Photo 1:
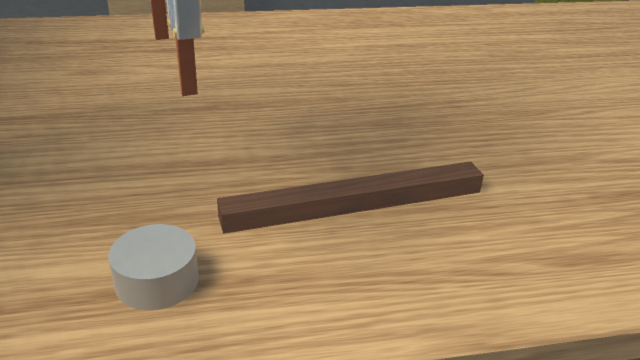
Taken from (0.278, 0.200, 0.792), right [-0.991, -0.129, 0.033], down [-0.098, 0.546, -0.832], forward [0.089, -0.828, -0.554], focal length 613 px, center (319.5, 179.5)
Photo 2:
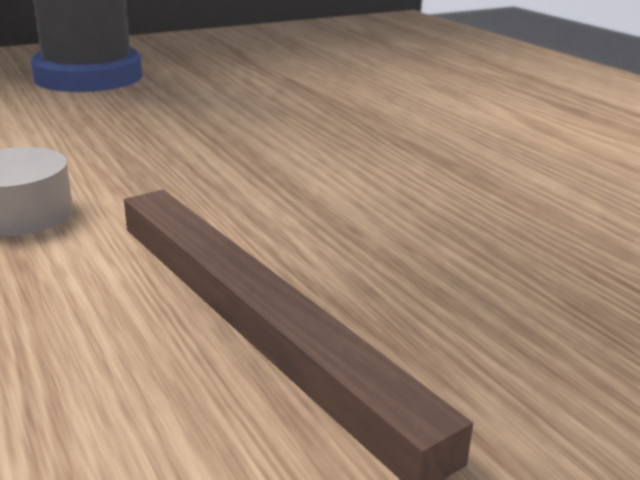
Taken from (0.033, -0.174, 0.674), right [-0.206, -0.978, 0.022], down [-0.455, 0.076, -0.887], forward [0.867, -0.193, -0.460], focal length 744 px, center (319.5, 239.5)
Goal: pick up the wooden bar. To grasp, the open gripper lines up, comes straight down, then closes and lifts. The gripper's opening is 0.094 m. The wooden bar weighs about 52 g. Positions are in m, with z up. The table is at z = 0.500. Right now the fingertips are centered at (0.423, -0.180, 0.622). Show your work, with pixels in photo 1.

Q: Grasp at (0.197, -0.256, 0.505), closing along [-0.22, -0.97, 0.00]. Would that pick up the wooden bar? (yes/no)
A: Open fingertips: (462, 206) and (478, 151)
Their height above the table: 0.005 m
Way in: clear.
The fingers overlap it by 0.013 m from their tips.
They meet a corner or a slope.
That's too steep for friction to hold.
Answer: no
